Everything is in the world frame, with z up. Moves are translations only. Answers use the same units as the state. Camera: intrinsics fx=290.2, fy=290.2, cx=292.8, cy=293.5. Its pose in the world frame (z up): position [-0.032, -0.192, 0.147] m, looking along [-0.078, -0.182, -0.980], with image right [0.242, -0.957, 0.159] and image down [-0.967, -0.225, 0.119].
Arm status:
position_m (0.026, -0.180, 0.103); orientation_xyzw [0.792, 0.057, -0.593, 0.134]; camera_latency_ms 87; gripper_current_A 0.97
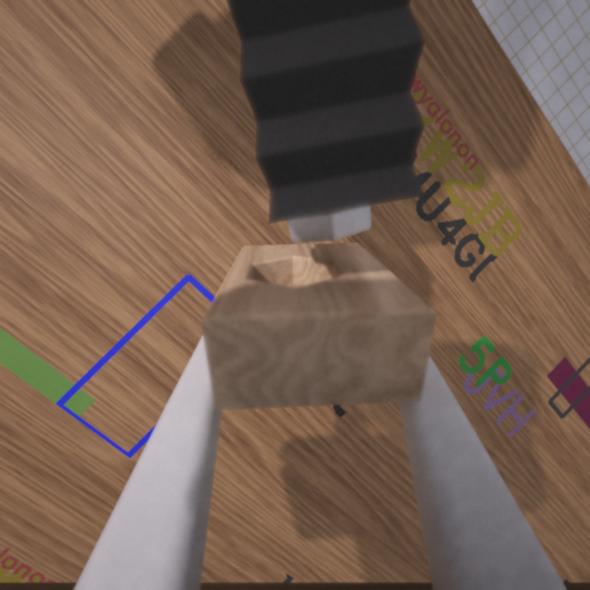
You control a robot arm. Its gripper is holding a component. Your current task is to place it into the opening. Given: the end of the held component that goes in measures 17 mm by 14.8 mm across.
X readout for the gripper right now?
0.026 m

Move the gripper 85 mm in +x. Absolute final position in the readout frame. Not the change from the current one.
(0.111, -0.180, 0.103)

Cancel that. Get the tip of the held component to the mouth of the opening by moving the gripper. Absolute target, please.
(0.017, -0.175, 0.102)
